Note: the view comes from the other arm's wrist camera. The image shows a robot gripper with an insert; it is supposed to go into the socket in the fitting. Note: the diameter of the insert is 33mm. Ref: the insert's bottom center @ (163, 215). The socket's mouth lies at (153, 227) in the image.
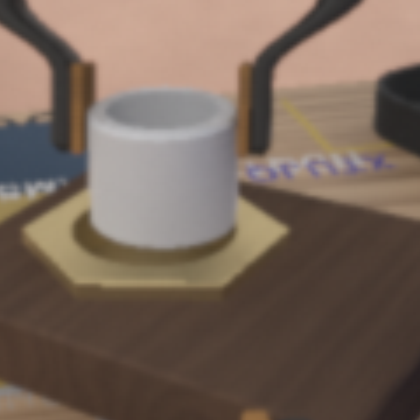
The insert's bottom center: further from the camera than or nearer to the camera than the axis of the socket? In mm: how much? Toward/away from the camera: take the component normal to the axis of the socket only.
Nearer, 0.9 mm
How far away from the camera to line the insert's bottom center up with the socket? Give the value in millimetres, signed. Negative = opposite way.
+0.9
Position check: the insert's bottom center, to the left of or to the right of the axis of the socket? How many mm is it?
Right, 2.3 mm
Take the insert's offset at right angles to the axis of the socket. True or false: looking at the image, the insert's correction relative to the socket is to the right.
False
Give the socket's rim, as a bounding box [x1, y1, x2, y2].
[71, 194, 236, 266]
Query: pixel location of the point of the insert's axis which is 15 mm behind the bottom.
(162, 154)
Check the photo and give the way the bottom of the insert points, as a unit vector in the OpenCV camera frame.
[0.05, 0.91, 0.41]
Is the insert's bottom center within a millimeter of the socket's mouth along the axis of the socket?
No
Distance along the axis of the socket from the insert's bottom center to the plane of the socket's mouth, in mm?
3.6 mm
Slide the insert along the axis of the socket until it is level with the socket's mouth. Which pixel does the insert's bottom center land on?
(163, 229)
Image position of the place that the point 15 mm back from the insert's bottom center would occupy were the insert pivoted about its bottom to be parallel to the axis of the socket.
(162, 154)
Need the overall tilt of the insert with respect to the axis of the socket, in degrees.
0°
